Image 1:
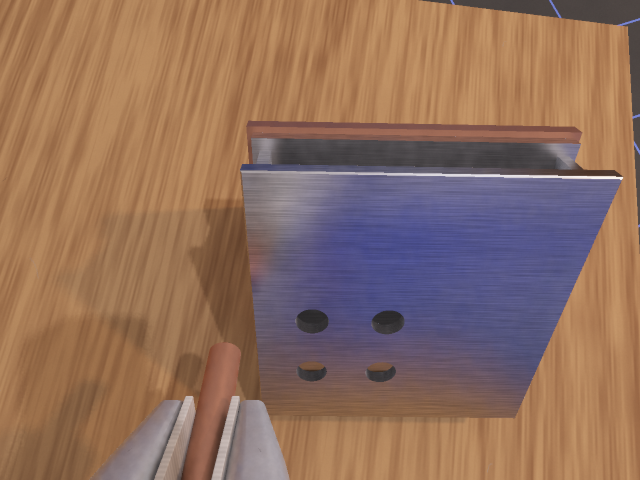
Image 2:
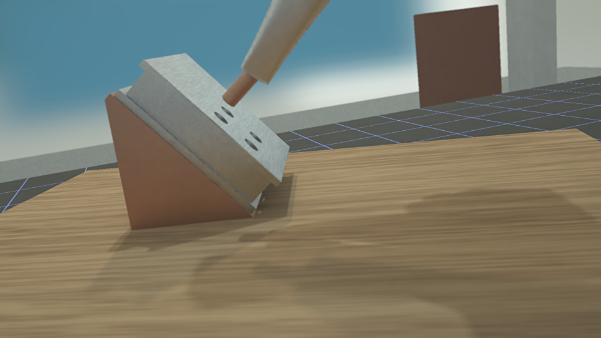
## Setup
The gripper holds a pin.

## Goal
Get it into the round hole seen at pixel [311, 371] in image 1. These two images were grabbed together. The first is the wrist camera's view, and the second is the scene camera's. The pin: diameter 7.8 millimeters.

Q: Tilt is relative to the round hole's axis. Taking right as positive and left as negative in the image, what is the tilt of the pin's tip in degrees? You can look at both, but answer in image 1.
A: -2°
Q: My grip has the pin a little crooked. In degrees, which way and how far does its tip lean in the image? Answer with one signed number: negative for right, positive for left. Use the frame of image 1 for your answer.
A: 2°
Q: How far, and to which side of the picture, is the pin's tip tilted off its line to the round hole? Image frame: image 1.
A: 2° to the left
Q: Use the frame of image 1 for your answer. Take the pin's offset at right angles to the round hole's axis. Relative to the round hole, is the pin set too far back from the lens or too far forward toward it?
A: Too far forward toward the lens, 20.6 mm.
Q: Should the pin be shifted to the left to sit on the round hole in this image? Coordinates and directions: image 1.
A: No
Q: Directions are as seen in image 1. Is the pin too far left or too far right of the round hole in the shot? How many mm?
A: Left, 24.1 mm
